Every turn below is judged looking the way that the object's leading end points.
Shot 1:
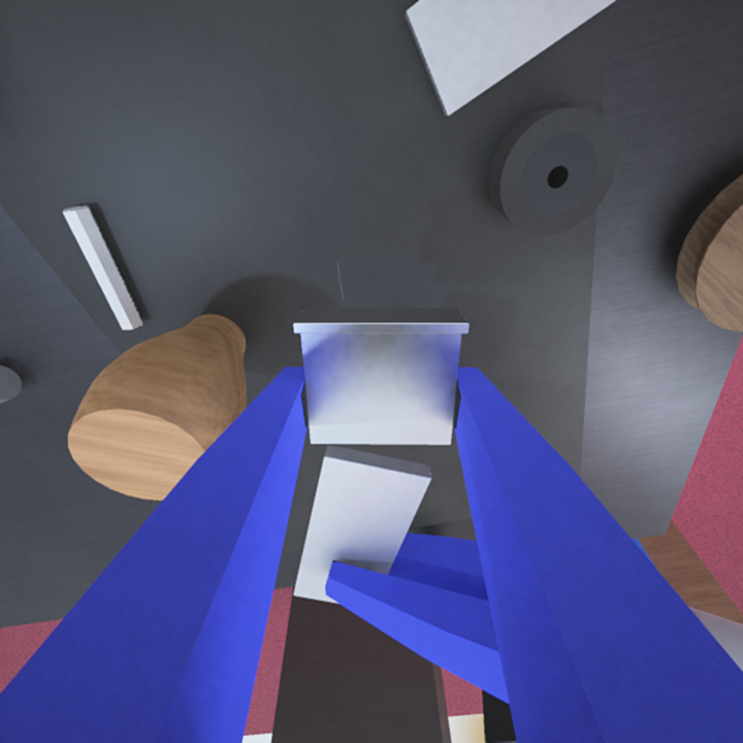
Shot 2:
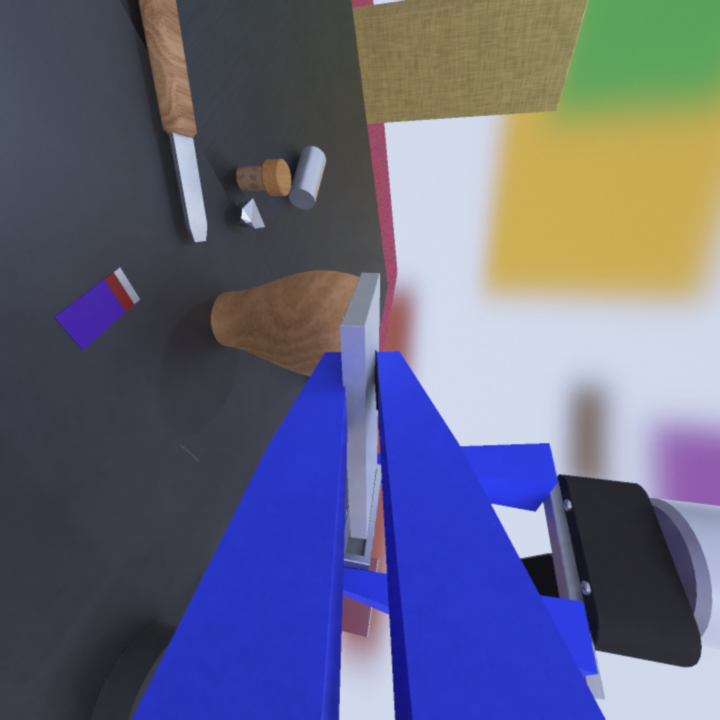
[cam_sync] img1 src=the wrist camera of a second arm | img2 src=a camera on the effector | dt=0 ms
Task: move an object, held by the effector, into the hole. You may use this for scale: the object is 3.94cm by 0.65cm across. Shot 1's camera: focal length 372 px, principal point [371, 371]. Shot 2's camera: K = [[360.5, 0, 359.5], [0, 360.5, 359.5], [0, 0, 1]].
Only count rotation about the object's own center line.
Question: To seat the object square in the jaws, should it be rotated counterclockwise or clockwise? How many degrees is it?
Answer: Counterclockwise, 8.4 deg
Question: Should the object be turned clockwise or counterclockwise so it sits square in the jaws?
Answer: Counterclockwise
